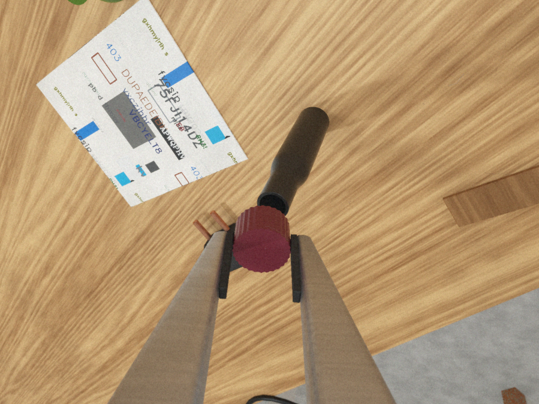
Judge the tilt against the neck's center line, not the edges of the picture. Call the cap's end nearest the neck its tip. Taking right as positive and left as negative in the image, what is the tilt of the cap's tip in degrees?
-14.3°

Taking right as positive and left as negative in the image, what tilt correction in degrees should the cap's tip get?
14.3°

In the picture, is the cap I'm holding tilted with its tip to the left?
Yes

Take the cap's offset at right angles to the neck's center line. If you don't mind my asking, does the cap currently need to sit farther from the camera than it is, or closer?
closer

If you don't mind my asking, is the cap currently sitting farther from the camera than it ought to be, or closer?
farther

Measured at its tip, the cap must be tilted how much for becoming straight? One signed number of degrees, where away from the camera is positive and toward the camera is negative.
-6.9°

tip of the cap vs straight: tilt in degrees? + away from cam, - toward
+6.9°
